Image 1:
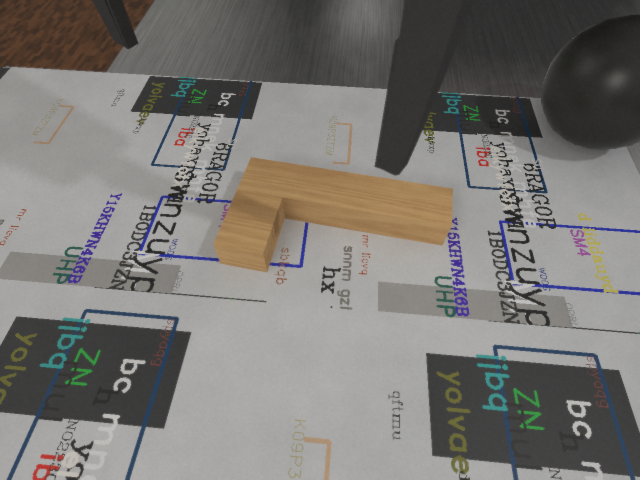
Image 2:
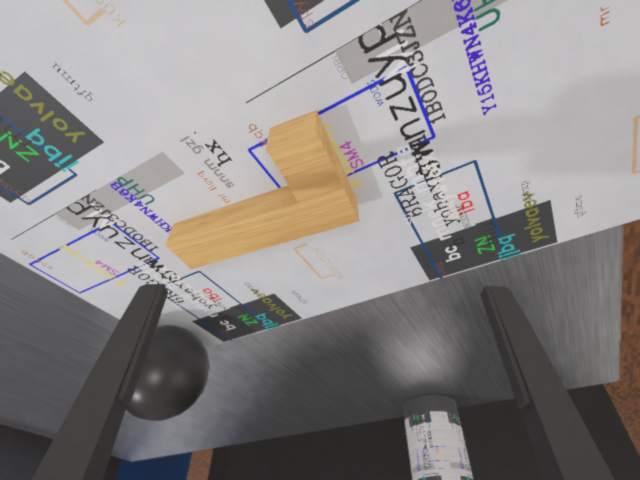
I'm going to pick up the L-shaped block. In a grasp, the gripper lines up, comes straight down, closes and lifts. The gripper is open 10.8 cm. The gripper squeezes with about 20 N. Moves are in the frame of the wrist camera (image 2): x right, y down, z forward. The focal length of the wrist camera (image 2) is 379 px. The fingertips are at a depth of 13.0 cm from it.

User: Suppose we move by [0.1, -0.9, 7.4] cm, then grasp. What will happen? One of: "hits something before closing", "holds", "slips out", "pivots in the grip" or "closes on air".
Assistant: hits something before closing

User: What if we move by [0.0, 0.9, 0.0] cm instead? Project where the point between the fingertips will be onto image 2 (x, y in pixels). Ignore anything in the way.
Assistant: [323, 315]

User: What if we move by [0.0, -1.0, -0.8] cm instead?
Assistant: [323, 262]

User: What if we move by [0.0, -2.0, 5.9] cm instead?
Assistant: [322, 232]

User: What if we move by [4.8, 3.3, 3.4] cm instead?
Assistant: [434, 353]

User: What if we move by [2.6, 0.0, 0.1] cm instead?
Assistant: [399, 288]

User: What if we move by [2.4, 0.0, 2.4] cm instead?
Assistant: [383, 281]

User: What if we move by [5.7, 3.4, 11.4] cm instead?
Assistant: [410, 319]
